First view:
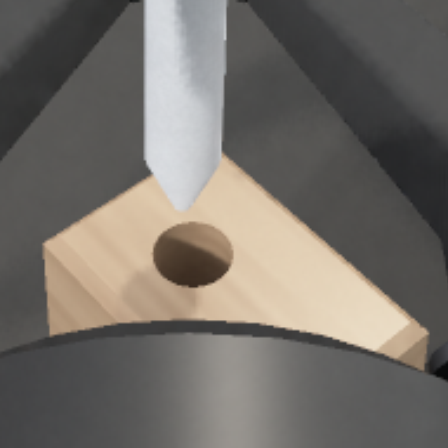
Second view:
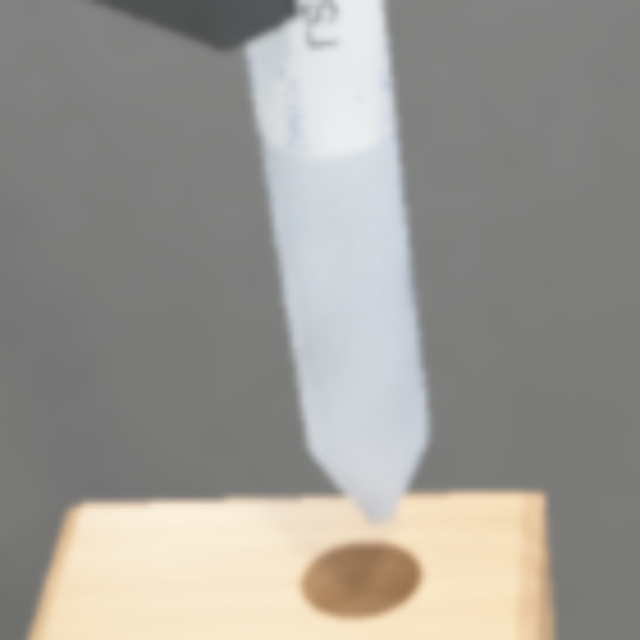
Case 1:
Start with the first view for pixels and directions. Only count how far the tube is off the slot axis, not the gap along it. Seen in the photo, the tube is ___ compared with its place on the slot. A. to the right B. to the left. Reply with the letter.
B
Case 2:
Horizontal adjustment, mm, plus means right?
1.4 mm
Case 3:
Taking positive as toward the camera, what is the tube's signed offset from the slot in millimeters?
-1.9 mm
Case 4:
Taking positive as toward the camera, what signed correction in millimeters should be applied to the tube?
+1.9 mm
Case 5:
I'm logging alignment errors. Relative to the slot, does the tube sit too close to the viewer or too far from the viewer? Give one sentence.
It sits too far from the viewer.
